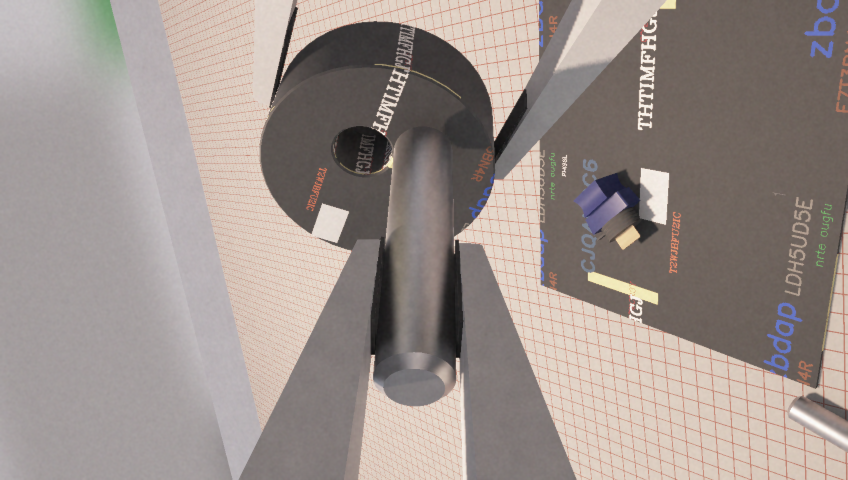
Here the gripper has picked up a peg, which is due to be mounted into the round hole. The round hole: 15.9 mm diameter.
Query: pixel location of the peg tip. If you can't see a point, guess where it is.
(423, 147)

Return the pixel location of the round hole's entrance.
(362, 152)

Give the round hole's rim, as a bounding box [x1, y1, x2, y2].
[333, 127, 392, 175]

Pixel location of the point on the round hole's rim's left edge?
(333, 147)

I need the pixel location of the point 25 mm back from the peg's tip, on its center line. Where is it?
(421, 207)

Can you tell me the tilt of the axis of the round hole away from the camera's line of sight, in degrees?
37

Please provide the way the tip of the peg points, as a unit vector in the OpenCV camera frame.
[0.02, -0.66, 0.75]

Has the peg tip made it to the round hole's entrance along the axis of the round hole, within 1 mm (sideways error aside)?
No

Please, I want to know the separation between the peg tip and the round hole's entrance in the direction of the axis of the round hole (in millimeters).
3

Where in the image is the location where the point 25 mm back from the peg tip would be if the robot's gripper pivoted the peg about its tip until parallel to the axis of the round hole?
(418, 209)

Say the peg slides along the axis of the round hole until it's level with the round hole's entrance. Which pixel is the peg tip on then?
(423, 140)

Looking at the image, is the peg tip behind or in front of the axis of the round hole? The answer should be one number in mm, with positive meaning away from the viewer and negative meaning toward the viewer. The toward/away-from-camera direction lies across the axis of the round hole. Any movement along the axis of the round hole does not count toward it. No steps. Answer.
-7

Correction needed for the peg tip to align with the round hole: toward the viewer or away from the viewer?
Away

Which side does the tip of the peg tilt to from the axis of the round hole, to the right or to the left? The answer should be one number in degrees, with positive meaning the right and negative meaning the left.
-1

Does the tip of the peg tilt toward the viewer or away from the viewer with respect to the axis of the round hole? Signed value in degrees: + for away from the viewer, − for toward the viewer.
2

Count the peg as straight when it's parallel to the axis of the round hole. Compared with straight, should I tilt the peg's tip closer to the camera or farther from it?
Closer to the camera.

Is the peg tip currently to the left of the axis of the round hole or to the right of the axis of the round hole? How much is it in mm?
16 mm right

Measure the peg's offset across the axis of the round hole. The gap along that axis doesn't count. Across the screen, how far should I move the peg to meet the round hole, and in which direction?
16 mm to the left
